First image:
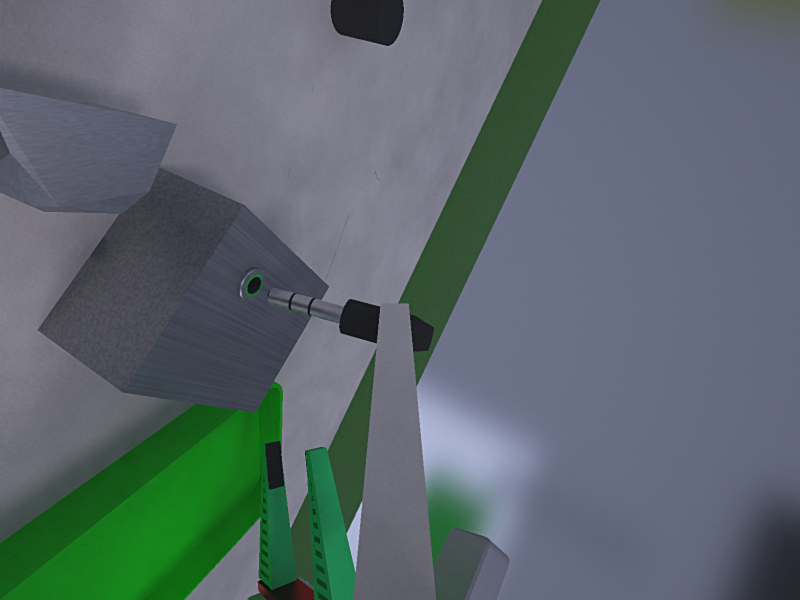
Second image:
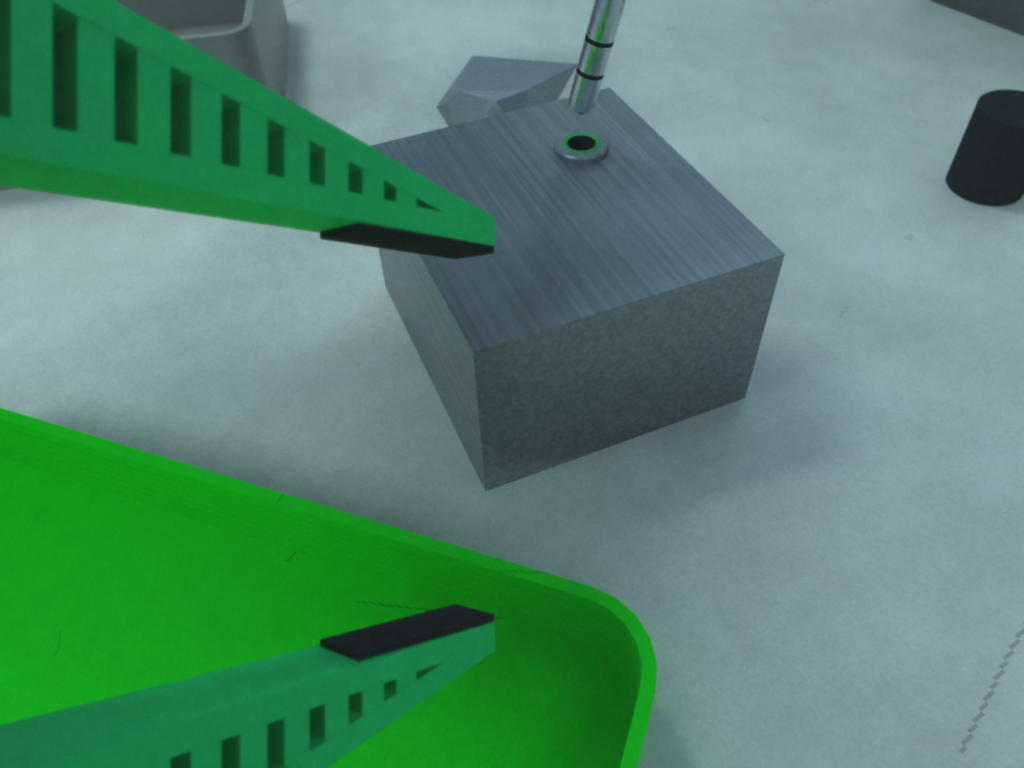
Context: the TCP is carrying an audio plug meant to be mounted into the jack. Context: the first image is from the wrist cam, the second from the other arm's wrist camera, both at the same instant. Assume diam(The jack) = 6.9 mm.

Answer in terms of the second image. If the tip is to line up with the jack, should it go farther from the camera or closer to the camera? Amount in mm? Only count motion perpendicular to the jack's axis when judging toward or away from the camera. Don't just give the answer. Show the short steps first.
The second image: tip at (579, 109), jack at (581, 143)
The first image: tip at (270, 295), jack at (254, 285)
Let g be the gap along the axis, d the offset away from the second image's camera, and s the offset to the right in the second image
s ≈ -0.7 mm
In the second image it looks 7.5 mm out along the axis: 0.86 g + 0.52 d = 7.5
In the first image it looks 6.7 mm out along the axis: 0.8 g - 0.51 d + 0.31 s = 6.7
Solving: g = 8.7 mm, d = 0.1 mm
Answer: closer, 0.1 mm
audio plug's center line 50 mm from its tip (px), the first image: (400, 331)
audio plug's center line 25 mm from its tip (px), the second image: (610, 1)
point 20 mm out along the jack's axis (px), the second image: (584, 62)
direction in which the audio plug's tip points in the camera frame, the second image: [-0.19, 0.66, 0.73]
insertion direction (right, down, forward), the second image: [0.03, 0.68, 0.74]
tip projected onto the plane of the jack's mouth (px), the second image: (578, 142)
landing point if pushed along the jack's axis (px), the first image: (252, 286)
